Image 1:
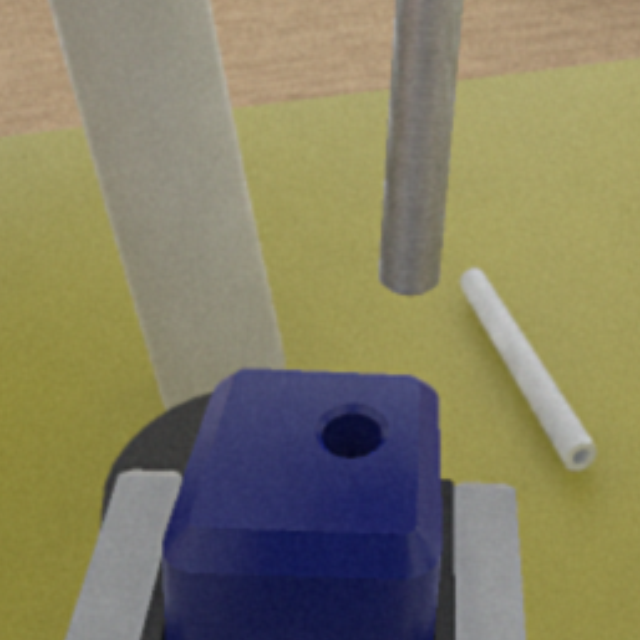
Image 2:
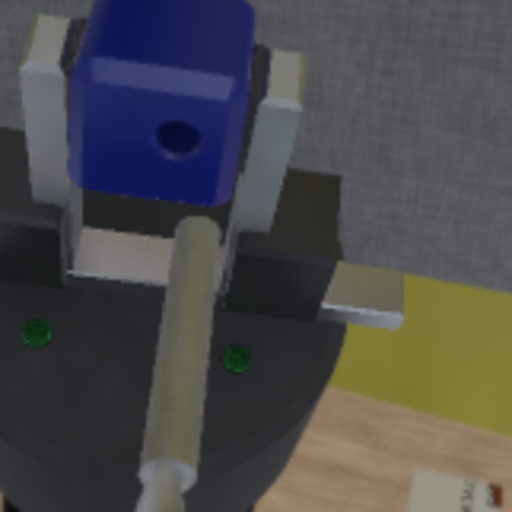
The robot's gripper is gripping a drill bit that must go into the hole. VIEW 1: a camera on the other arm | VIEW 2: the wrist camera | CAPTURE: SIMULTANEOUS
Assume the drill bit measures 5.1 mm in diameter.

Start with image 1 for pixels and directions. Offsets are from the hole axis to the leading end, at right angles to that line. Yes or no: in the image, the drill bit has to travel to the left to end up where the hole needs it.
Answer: Yes
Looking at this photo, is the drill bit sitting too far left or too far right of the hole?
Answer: It's sitting too far right.
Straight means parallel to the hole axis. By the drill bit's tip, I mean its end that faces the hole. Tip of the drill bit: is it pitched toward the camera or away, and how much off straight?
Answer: Toward, 3°
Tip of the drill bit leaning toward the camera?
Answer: Yes
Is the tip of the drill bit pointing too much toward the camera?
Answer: Yes
